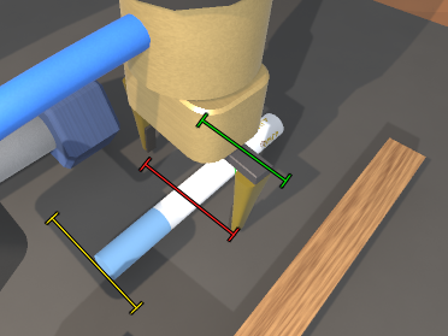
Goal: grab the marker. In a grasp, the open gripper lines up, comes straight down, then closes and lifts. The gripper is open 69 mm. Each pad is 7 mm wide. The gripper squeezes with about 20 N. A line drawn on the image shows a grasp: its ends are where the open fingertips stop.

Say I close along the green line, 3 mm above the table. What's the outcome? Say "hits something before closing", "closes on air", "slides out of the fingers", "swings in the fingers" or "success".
success
